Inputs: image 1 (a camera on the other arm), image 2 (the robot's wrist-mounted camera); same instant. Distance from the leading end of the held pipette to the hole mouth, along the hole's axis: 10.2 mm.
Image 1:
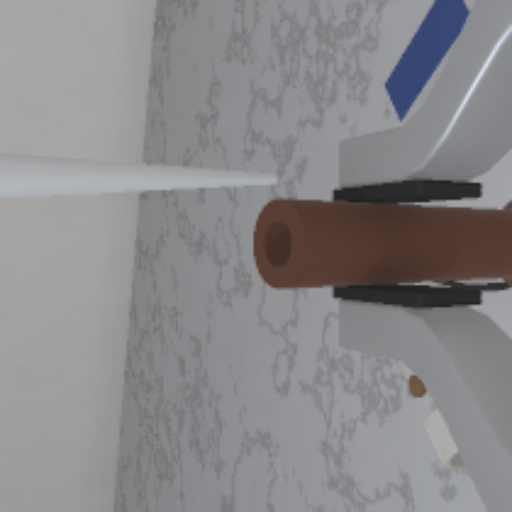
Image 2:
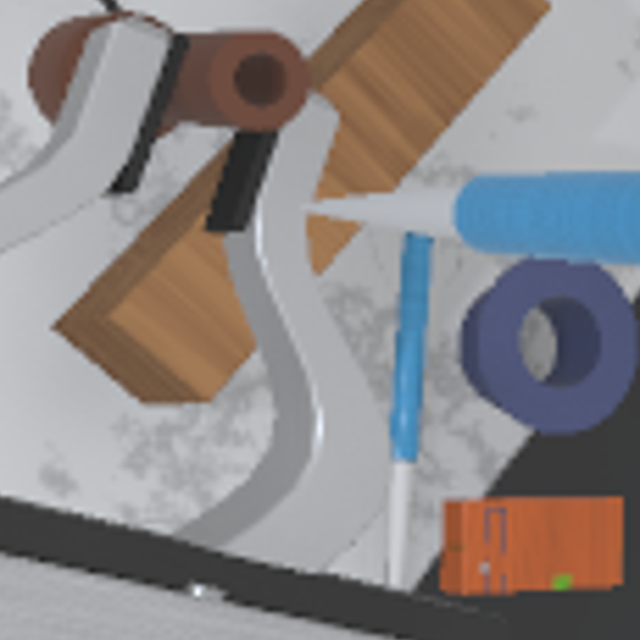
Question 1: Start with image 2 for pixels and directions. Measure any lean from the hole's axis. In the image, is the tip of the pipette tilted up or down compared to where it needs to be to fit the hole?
down
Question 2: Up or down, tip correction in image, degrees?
Up 3°
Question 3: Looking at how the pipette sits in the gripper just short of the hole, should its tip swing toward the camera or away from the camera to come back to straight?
Its tip should swing 2° toward the camera.
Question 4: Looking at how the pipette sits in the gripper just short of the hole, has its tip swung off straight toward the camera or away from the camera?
Its tip has swung 2° away from the camera.
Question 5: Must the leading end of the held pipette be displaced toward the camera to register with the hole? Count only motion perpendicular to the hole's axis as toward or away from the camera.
yes
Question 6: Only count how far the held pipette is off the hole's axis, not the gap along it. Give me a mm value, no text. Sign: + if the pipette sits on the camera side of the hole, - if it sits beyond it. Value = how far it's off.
-3.8
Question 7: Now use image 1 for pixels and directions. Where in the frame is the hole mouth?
(277, 243)
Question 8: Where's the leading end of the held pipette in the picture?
(274, 179)
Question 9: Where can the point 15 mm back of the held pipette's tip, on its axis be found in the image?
(156, 177)
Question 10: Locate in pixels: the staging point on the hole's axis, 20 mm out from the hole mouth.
(148, 243)
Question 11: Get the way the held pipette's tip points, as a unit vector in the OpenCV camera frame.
[0.80, -0.04, 0.60]
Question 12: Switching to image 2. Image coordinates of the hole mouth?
(261, 80)
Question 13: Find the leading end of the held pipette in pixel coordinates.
(306, 207)
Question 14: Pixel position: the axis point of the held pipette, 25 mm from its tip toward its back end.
(379, 209)
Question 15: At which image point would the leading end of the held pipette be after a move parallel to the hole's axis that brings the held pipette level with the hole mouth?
(278, 201)
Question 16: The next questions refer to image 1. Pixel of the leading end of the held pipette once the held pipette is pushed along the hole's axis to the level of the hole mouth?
(338, 183)
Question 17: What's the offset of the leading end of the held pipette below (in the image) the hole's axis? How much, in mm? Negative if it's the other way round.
-8.6
